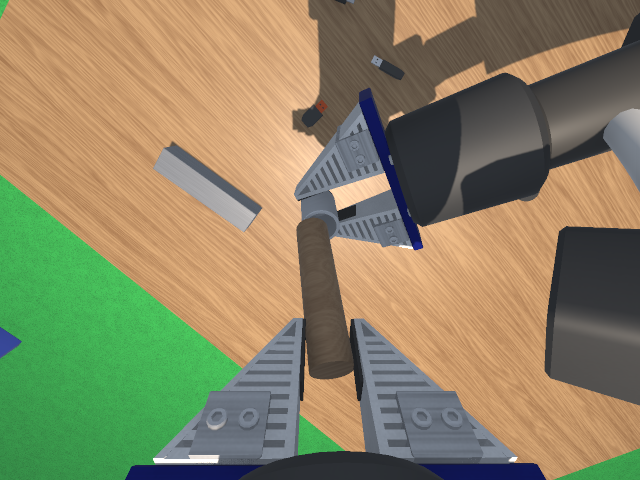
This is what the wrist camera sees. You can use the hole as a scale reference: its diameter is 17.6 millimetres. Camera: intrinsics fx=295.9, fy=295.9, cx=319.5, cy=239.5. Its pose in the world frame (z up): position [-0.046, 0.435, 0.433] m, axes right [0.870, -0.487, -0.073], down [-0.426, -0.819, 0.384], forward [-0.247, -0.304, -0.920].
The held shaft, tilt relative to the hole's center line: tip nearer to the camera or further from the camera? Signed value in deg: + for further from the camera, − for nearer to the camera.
-10.0
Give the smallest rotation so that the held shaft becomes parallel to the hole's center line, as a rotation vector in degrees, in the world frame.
[-10, 2, 0]
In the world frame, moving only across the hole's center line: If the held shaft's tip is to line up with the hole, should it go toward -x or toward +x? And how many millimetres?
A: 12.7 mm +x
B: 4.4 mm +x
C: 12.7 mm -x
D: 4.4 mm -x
B
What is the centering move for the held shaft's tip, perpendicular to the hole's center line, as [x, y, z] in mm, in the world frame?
[4.4, -2.2, -0.6]
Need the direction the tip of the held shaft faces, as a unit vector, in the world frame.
[0.03, 0.43, -0.90]
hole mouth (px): (320, 227)
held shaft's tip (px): (311, 229)
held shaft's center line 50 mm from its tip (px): (323, 309)
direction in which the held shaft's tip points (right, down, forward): [-0.12, -0.71, 0.69]
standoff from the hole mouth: 1.7 mm
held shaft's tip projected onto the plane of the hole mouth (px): (311, 227)
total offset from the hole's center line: 4.9 mm
